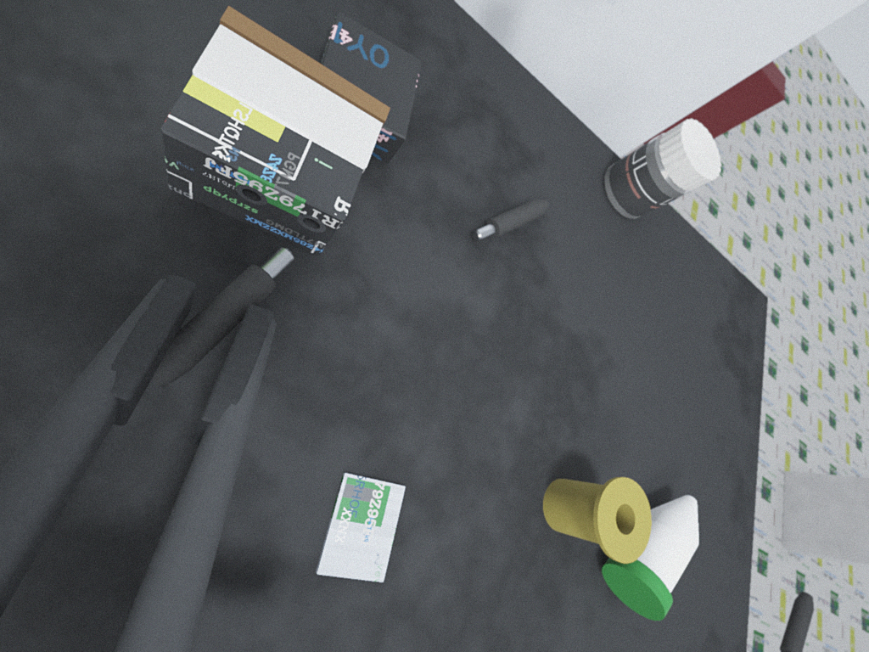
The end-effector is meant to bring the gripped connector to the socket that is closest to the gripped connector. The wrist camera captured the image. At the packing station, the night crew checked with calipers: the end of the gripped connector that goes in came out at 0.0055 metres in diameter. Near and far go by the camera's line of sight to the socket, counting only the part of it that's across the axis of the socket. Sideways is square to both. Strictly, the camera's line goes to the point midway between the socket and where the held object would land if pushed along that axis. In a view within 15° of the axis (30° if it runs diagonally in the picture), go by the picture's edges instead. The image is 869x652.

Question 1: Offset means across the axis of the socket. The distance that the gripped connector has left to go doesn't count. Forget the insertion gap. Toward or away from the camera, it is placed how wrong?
Too much toward the camera
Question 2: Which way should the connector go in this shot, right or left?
It should go right.
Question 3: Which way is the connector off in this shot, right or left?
It's off to the left.
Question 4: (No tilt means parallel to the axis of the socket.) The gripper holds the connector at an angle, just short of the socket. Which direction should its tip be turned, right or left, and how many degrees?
Left, 21 degrees
